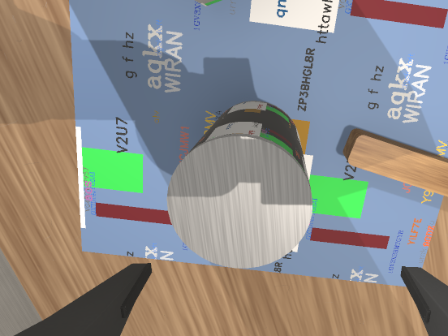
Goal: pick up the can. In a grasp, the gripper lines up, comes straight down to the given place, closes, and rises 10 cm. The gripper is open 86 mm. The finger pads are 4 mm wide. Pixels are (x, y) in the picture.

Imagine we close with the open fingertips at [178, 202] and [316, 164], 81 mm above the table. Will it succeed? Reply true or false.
true
